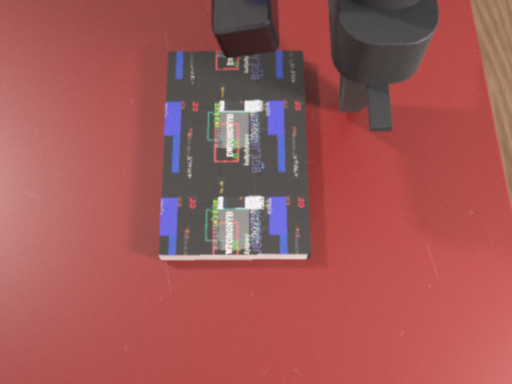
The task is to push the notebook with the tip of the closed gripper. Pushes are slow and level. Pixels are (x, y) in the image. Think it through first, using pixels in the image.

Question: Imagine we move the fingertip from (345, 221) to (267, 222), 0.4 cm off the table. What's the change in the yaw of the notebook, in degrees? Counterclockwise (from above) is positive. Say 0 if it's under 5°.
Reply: Center of mass: (235, 150)
Looking along the push, its line passes 4.9 cm left of the center of mass.
Pushing on the left turns it clockwise.
Answer: -16
